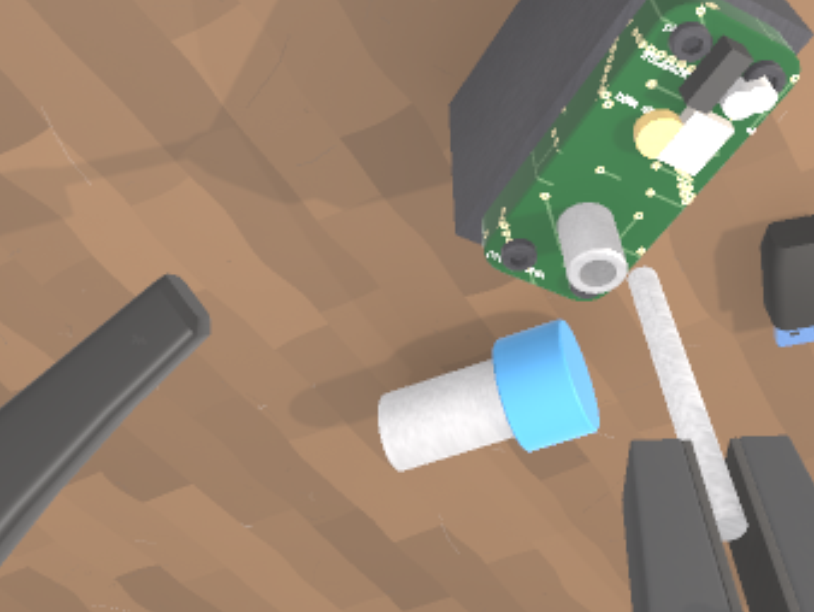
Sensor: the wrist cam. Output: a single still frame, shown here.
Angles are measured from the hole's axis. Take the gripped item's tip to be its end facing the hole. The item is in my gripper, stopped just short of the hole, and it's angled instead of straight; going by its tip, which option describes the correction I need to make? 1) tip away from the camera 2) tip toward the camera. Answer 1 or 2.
2

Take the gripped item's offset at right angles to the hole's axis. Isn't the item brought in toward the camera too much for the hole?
Yes

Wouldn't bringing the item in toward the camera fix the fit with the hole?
No

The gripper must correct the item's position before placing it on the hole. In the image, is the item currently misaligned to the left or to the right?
To the right

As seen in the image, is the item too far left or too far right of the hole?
Too far right

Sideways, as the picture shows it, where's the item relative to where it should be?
Too far right
